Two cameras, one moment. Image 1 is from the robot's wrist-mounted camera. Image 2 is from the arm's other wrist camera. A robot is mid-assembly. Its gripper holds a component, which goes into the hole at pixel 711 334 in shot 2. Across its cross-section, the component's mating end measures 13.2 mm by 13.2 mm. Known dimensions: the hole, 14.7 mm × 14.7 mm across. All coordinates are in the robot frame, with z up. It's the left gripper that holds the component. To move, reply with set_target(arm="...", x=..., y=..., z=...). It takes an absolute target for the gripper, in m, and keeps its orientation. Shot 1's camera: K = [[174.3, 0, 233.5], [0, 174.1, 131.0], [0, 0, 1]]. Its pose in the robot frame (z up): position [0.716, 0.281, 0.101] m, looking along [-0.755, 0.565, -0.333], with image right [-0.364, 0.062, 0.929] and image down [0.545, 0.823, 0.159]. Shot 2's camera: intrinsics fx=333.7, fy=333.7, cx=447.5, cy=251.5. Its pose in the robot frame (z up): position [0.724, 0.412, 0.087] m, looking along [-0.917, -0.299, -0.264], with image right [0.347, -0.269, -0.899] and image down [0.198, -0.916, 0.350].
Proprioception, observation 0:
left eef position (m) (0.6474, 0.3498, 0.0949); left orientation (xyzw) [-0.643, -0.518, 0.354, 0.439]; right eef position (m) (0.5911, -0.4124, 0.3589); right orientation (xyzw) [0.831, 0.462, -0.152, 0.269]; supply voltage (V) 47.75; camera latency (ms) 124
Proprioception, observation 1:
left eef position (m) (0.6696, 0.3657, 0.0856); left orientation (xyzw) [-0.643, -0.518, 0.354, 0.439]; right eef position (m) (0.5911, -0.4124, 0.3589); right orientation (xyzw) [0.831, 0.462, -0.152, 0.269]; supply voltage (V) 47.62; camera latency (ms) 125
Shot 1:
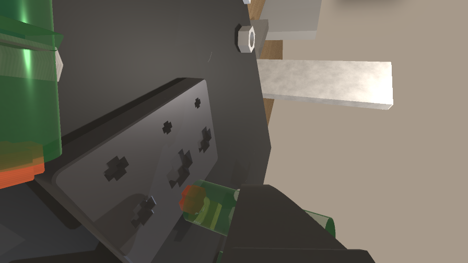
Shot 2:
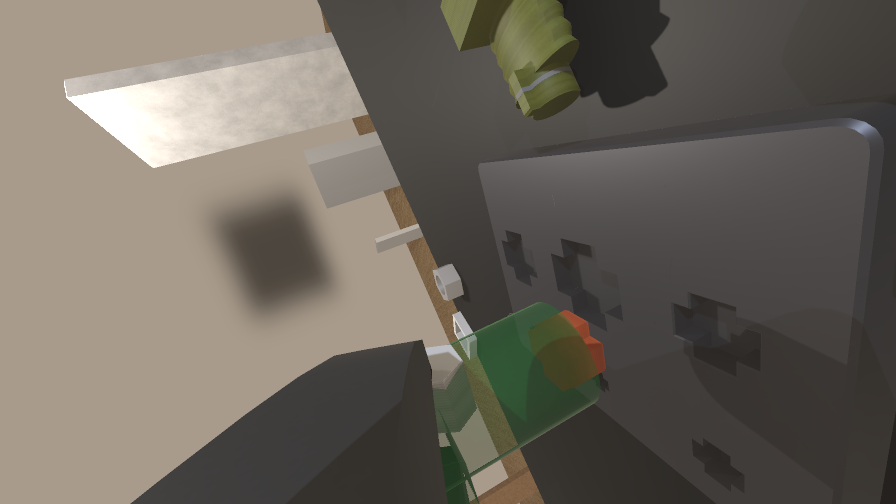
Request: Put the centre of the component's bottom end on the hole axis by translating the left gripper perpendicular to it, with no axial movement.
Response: set_target(arm="left", x=0.6848, y=0.3665, z=0.0856)

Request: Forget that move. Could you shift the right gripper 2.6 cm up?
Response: set_target(arm="right", x=0.5911, y=-0.4124, z=0.3849)
